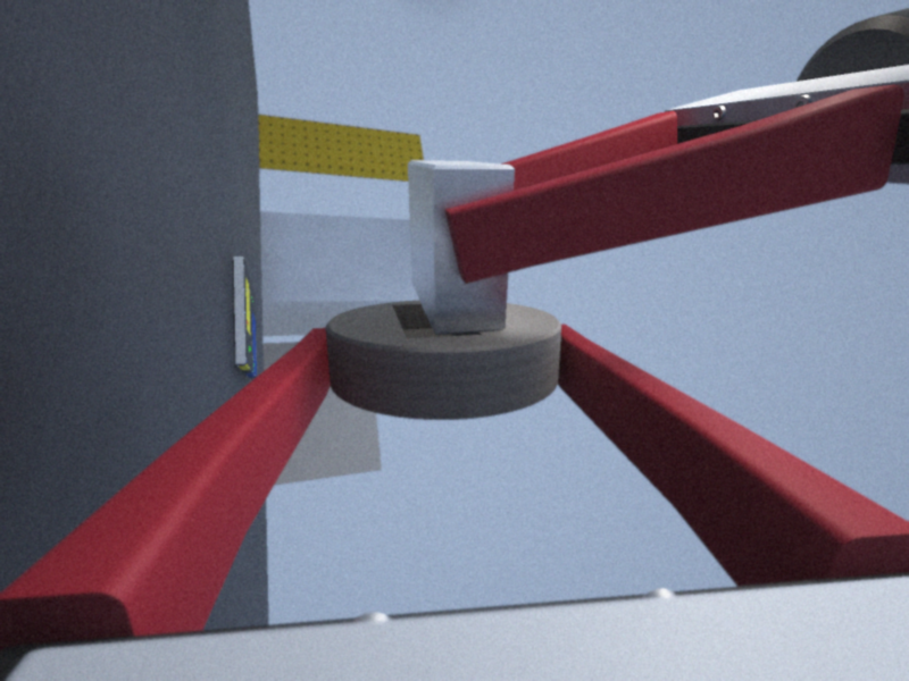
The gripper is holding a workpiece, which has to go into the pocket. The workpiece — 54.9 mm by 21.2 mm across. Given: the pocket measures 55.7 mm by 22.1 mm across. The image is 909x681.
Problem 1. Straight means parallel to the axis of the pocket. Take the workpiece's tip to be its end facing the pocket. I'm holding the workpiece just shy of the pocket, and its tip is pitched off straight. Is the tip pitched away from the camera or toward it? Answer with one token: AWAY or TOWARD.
AWAY
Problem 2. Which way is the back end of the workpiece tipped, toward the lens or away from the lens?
Toward the lens
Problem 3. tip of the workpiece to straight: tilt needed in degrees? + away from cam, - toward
-9°
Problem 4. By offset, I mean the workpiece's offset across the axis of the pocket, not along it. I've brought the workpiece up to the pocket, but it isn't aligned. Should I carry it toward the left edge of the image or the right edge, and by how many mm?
The left edge, 7.6 mm
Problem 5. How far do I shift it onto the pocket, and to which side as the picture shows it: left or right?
7.6 mm to the left
